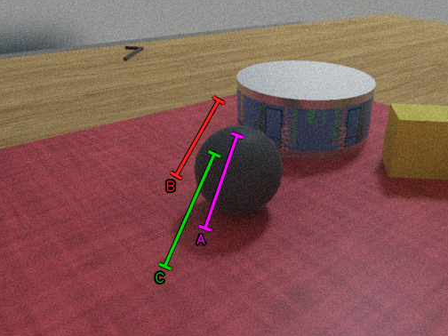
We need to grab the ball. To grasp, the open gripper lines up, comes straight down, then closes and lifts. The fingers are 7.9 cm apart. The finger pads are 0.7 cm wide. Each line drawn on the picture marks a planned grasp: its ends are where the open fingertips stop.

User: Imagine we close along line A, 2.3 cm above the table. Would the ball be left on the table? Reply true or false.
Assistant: false
